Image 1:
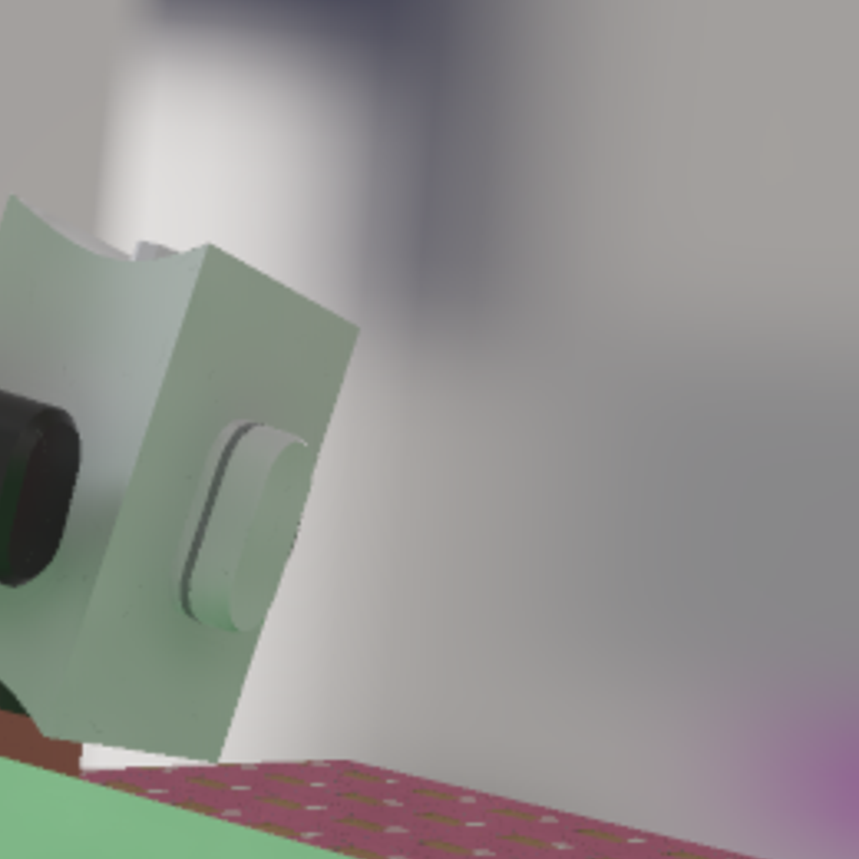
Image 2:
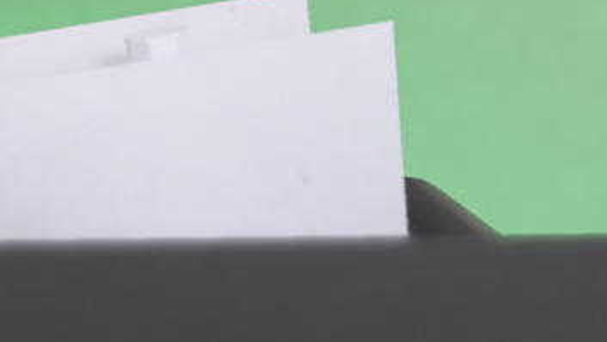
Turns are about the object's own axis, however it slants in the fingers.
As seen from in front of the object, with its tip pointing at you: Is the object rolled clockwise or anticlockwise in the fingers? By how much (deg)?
Clockwise, 9 degrees

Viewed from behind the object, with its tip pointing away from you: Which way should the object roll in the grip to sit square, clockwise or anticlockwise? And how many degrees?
Clockwise, 9 degrees

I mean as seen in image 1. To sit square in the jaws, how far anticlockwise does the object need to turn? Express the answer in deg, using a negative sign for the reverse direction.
9

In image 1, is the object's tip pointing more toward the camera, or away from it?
Toward

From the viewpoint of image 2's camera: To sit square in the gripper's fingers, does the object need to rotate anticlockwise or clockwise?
Clockwise
